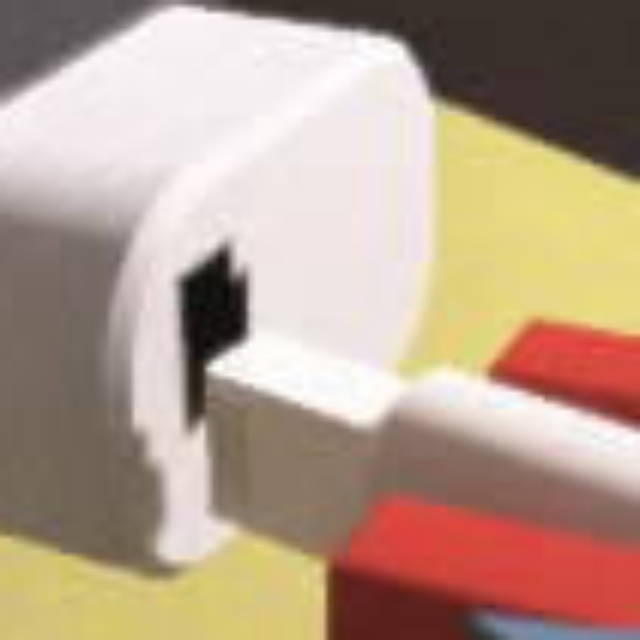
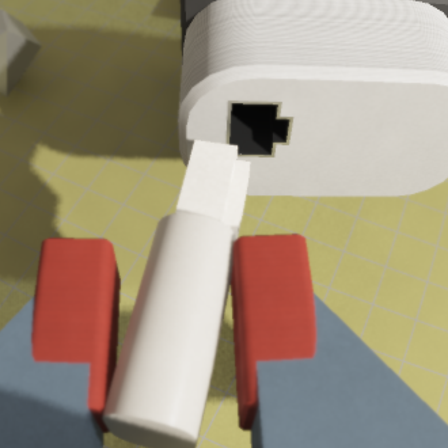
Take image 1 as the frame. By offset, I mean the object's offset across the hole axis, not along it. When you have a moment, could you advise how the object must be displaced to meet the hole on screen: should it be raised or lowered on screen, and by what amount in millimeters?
Raised, 5.4 mm
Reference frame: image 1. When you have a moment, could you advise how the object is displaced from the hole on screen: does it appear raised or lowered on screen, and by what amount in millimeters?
Lowered, 5.4 mm
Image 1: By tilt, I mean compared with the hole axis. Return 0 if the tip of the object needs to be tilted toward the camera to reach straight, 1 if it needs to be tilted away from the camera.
0
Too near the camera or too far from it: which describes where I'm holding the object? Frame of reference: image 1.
Too near the camera.
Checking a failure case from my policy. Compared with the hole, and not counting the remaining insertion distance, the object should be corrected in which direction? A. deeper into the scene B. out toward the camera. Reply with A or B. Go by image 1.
A
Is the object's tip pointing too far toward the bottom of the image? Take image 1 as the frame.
No
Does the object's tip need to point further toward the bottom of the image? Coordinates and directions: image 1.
Yes
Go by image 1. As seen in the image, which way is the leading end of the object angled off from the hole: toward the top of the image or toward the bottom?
top
